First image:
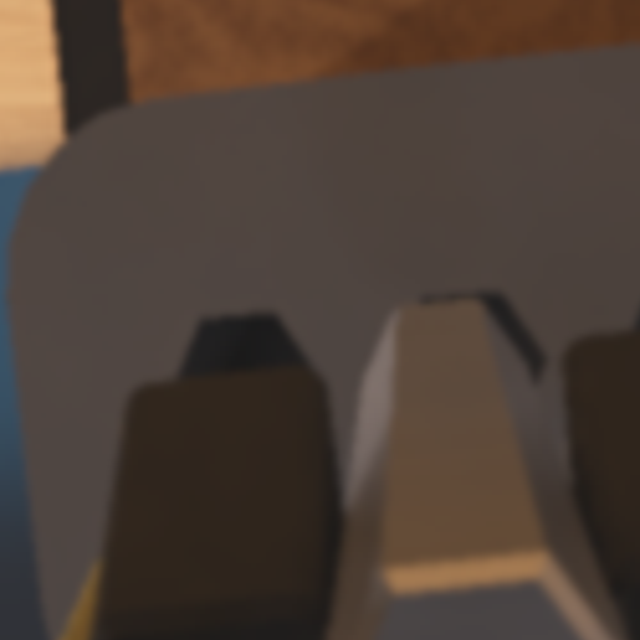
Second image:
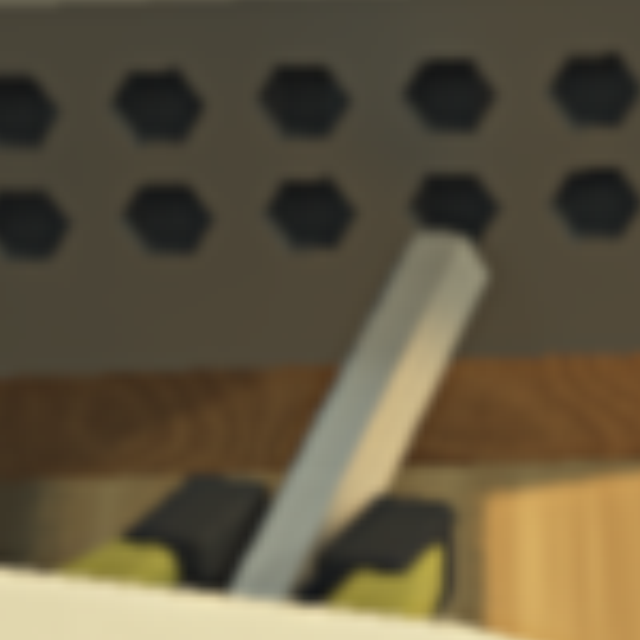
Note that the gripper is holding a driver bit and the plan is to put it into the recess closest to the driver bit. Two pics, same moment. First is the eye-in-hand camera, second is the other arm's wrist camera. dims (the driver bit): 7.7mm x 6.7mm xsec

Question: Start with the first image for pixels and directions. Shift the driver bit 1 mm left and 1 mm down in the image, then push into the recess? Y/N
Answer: No. Tilt the driver bit's back end 15.1 deg left, pivoting on its tip. Then make that move, and guide it straight in.

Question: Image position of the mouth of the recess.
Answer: (468, 365)

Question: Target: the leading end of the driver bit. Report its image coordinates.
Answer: (444, 372)

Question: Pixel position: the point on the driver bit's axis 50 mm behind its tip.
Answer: (467, 591)

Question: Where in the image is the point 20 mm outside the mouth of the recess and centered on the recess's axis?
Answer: (357, 411)

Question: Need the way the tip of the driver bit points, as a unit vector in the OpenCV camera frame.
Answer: [-0.03, -0.20, 0.98]

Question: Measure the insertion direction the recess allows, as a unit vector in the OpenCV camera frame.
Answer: [0.23, -0.18, 0.96]

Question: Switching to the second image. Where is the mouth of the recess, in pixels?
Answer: (452, 209)

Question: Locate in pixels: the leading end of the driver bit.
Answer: (443, 266)

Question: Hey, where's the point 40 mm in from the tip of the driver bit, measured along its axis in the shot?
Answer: (310, 532)

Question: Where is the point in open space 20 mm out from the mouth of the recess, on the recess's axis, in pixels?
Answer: (456, 341)

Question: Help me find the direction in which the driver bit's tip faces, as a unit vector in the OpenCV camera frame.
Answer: [0.24, -0.51, 0.82]

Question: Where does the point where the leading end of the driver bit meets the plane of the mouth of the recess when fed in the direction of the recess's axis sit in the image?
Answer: (441, 214)

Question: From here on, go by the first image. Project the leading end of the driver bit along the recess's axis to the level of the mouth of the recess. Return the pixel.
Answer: (485, 355)

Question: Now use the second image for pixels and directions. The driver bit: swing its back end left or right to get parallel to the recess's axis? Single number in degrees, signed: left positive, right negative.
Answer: -14.9

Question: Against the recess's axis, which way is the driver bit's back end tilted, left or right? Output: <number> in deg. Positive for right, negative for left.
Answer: -14.9
